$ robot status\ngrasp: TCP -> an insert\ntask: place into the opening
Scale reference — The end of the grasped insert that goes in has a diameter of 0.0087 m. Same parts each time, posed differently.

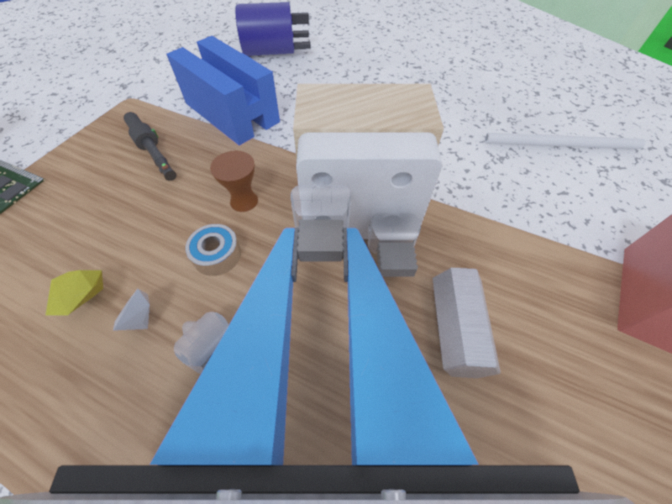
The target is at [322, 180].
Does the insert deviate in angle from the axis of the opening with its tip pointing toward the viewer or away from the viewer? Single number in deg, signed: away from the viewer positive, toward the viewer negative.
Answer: 0
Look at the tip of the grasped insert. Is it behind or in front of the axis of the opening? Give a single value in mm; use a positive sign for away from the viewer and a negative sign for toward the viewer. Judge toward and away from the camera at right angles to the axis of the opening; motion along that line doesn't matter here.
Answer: 0
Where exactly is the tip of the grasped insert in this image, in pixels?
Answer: [321, 184]

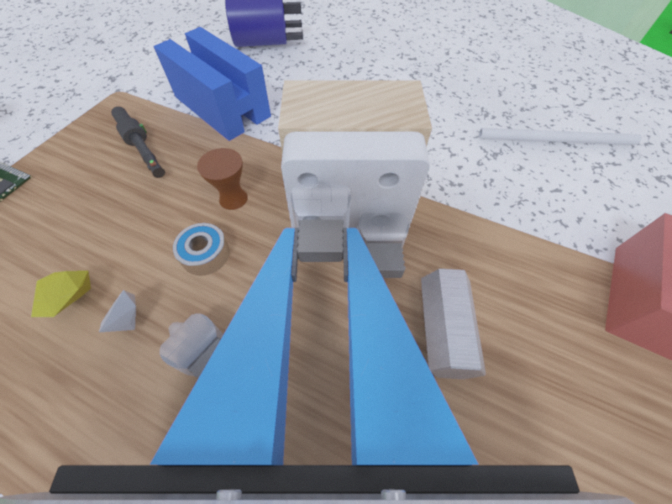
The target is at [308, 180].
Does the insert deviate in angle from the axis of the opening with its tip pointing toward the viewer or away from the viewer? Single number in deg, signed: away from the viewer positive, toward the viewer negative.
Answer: 0
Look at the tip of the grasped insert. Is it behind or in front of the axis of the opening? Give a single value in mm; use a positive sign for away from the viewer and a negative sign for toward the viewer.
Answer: 0
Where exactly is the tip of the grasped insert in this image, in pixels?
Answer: [321, 183]

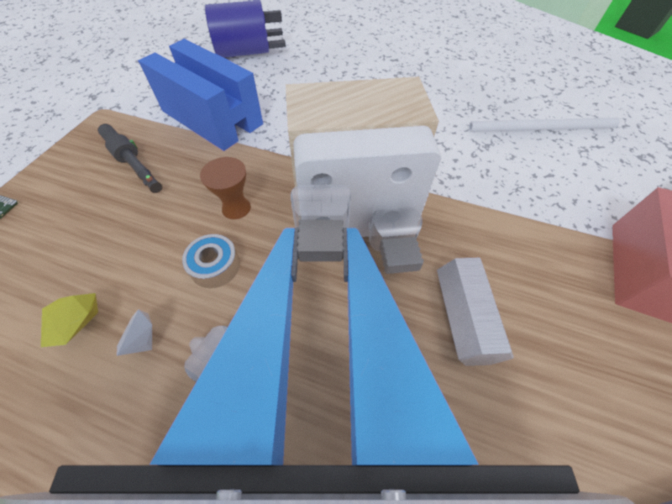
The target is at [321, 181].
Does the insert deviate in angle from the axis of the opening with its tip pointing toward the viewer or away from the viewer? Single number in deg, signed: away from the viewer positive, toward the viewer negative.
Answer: 1
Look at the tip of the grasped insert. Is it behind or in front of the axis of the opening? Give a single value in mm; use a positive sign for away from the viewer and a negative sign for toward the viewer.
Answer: 2
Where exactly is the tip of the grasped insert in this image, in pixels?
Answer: [321, 184]

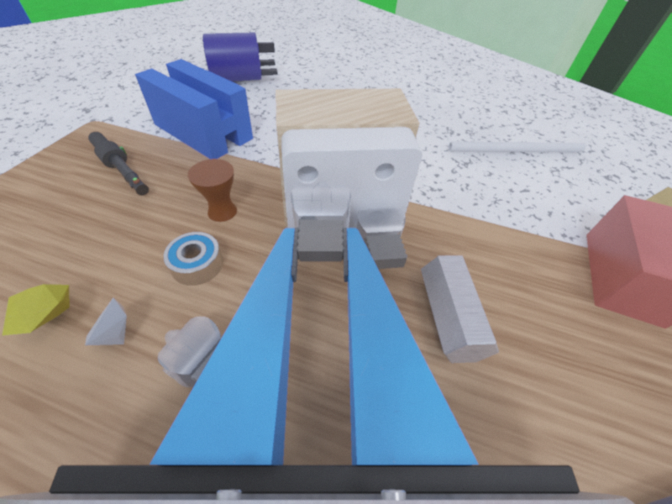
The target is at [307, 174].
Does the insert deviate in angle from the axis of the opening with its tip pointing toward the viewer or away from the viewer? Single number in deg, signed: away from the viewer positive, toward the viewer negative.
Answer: -6
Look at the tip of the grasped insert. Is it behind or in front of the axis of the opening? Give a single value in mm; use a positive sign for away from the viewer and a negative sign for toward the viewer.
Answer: 1
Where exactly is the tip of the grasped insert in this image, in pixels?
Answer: [321, 184]

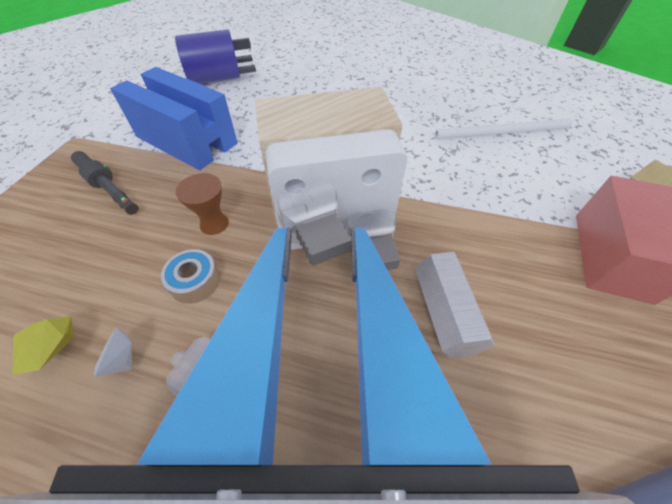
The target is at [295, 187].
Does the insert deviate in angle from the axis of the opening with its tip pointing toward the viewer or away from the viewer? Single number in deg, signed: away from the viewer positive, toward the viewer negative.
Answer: -1
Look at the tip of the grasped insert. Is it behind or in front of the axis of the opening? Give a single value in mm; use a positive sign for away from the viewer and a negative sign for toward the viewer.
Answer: -1
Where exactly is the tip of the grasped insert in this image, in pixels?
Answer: [295, 190]

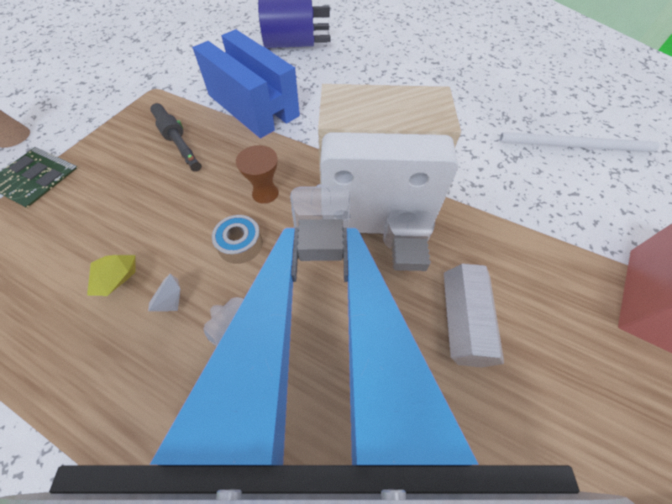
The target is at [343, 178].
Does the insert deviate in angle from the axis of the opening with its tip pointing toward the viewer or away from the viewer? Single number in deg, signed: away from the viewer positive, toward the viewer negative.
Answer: 6
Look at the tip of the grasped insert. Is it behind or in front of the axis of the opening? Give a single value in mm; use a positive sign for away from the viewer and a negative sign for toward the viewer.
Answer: -4
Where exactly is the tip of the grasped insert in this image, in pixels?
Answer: [321, 188]

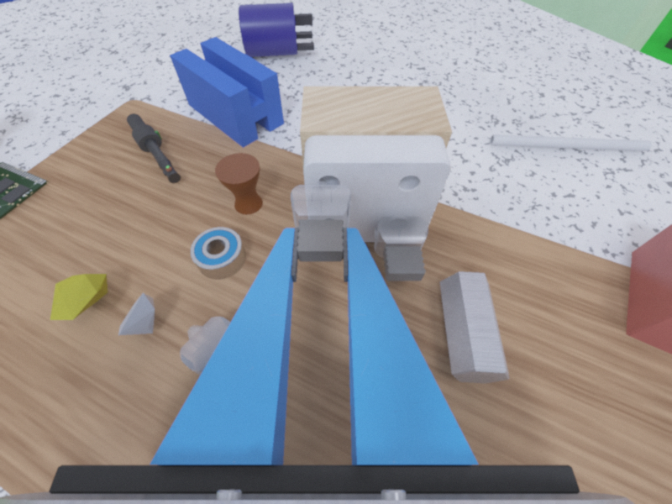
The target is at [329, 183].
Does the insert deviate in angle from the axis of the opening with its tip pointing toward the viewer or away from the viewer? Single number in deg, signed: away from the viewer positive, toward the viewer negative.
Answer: 0
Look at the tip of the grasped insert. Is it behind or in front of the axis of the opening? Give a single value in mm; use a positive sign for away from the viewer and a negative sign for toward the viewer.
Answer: 0
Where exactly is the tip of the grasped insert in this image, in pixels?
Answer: [321, 184]

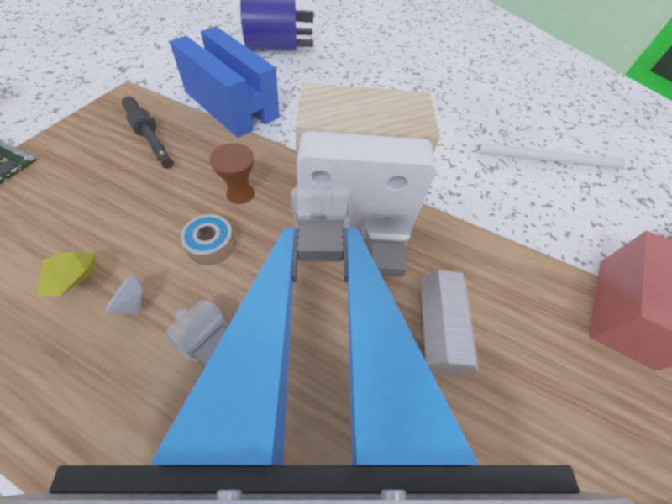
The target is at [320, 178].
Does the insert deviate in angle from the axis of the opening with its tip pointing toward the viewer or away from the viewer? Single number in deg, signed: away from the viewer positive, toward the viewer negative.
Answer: 0
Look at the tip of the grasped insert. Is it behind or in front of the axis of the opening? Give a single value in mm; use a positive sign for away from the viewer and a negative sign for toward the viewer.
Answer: -3
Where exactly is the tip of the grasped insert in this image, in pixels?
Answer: [321, 184]
